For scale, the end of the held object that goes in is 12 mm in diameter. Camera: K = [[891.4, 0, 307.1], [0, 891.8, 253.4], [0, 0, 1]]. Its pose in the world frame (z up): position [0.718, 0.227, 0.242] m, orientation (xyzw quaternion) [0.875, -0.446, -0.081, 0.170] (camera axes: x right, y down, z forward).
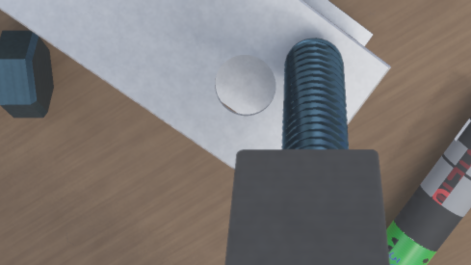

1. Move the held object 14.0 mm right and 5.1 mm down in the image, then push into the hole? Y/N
No. That move goes the wrong way. Swing the held object's back end 20 deg up in the image, pivoting on its tip. Move the held object 14.0 mm left and 5.1 mm down in the image. Then guide it straight in.
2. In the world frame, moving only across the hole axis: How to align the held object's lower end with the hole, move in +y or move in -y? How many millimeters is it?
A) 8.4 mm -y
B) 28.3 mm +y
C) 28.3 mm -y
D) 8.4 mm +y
D
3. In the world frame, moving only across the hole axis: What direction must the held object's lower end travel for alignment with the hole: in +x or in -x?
-x
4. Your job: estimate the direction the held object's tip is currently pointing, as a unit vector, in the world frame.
[0.28, 0.19, -0.94]
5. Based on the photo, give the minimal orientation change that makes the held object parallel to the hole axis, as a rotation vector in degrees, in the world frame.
[-11, 16, 0]
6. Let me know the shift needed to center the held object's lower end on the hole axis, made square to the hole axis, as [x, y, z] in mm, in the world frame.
[-12.4, 8.4, 0.0]
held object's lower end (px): (314, 63)
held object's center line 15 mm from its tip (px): (314, 103)
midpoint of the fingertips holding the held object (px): (307, 242)
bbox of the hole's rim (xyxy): [214, 54, 275, 115]
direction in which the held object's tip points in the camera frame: [0.00, -0.66, 0.75]
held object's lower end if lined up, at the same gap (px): (244, 88)
